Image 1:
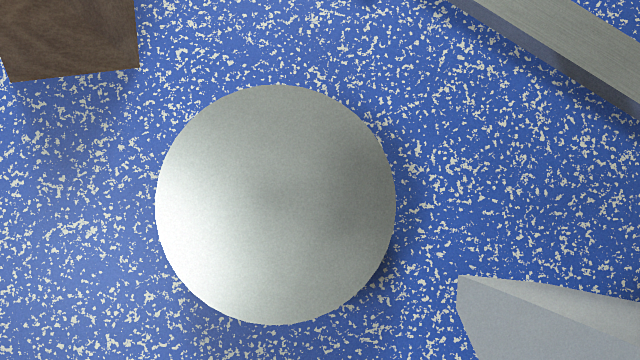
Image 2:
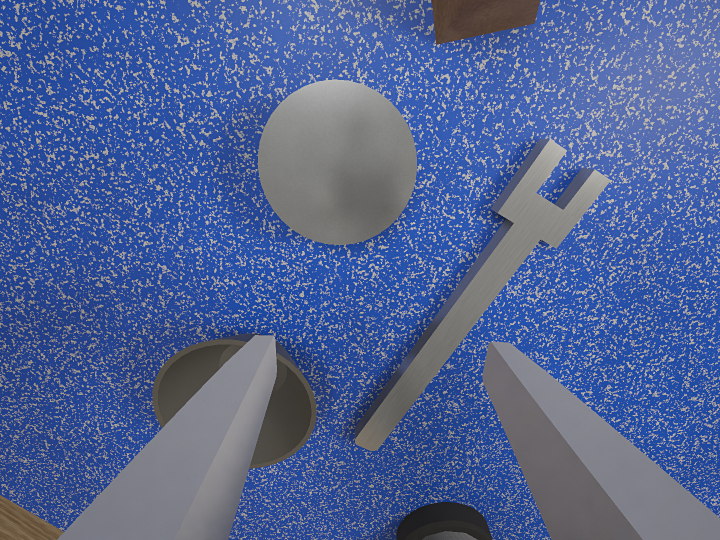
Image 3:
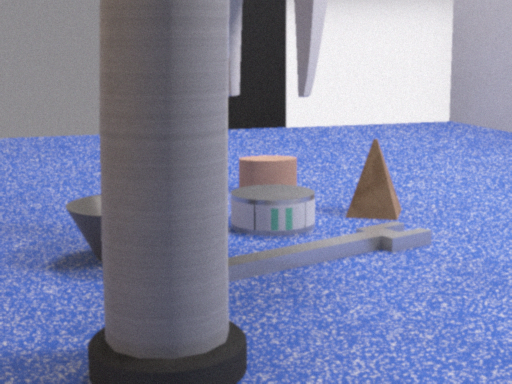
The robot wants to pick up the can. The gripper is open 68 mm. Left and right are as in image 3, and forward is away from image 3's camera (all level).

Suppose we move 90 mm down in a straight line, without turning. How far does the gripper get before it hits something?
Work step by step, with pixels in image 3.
Path of the gripper's tip: (267, 96) to (268, 192)
Height above the table: 135 mm to 44 mm
Nothing is in the way.
Answer: All the way
